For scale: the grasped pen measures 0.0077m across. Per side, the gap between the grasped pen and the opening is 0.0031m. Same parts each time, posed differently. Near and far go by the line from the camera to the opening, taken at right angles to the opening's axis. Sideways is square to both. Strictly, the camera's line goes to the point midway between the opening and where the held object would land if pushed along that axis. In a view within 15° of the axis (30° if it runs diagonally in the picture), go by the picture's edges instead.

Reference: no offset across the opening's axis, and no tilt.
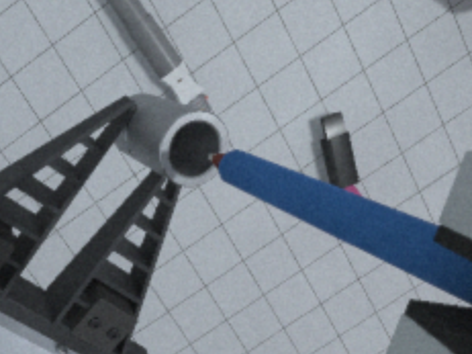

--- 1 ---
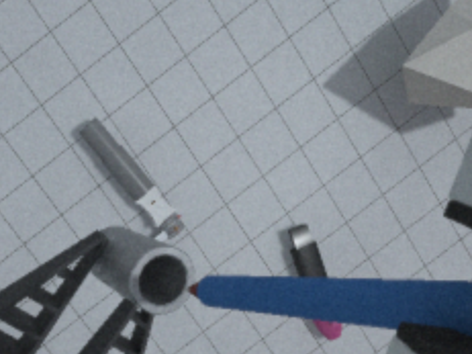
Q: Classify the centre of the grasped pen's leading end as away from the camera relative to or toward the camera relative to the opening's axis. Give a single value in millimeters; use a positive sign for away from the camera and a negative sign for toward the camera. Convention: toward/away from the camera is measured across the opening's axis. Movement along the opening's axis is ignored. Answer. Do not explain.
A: 2.0
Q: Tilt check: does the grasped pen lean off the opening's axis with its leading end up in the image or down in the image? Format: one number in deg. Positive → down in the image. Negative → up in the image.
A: 9.9
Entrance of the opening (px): (163, 280)

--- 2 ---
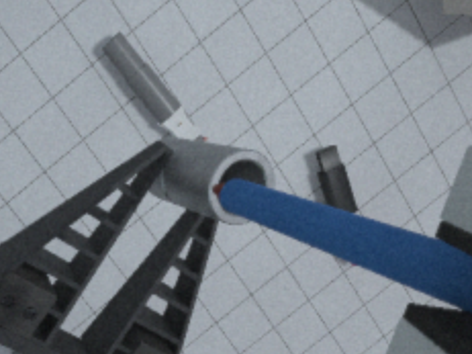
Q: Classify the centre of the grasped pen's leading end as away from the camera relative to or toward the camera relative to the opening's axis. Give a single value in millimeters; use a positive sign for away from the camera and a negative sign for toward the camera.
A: -10.0
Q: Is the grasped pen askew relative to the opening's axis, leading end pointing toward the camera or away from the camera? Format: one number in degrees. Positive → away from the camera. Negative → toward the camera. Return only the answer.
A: 4.3
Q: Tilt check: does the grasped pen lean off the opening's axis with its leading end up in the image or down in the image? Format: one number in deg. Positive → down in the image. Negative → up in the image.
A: -1.6
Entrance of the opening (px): (242, 188)

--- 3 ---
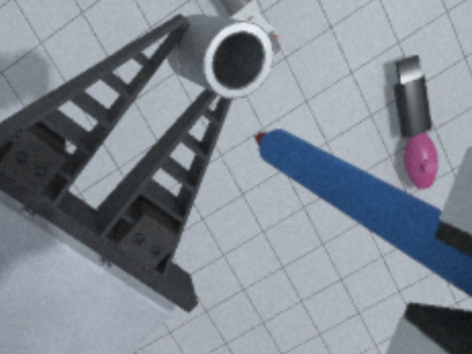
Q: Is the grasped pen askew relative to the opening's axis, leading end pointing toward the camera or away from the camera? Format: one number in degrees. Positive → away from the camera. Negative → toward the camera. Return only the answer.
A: 0.0
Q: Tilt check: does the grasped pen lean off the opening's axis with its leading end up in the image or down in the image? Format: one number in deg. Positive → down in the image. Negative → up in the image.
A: 0.0
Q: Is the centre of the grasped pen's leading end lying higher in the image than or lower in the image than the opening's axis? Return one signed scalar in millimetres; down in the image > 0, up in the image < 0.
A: 14.0
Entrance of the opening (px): (238, 61)
